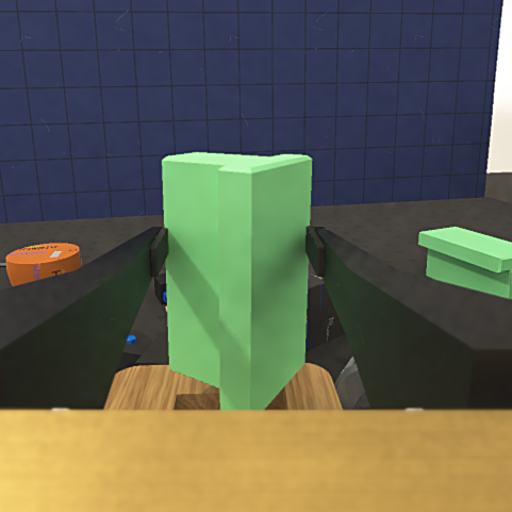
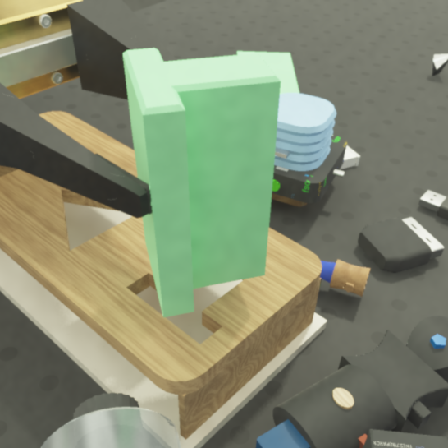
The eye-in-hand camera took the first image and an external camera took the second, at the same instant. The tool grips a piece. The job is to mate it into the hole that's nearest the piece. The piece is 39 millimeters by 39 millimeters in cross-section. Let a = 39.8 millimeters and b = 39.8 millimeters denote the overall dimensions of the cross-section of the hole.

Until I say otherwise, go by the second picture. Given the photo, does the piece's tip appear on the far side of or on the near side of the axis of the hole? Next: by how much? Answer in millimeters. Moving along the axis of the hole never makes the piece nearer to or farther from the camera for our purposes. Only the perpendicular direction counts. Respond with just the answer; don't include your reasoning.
near side, 2 mm
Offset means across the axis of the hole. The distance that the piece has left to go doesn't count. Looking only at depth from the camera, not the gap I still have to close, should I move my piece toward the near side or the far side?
Toward the far side.
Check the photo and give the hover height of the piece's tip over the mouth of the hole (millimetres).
11 mm
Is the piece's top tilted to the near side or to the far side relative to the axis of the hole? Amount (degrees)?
near side, 1 deg
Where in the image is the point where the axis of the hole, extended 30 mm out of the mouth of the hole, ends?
[199, 225]
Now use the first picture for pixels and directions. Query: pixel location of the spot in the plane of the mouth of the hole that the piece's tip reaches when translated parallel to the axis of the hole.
[230, 403]
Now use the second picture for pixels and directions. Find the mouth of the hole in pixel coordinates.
[200, 286]
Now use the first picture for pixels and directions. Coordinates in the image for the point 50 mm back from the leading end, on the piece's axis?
[229, 237]
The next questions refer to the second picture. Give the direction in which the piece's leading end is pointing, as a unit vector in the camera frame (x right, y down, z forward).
[-0.02, 0.75, 0.66]
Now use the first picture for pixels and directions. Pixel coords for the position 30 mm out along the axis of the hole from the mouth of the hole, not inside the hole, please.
[228, 329]
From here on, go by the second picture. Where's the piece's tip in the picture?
[206, 270]
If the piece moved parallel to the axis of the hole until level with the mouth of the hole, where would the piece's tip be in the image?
[206, 291]
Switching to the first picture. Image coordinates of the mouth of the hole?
[230, 409]
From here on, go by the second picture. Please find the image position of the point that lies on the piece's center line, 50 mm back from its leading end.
[204, 152]
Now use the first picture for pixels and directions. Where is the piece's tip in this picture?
[229, 376]
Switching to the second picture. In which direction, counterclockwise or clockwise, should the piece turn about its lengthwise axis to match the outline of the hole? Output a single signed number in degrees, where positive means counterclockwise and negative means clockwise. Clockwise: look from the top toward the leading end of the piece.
32
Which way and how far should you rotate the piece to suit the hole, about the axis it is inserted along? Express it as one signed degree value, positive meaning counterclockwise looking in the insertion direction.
+32°
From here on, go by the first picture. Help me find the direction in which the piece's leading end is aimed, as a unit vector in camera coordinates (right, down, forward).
[0.00, 0.98, 0.22]
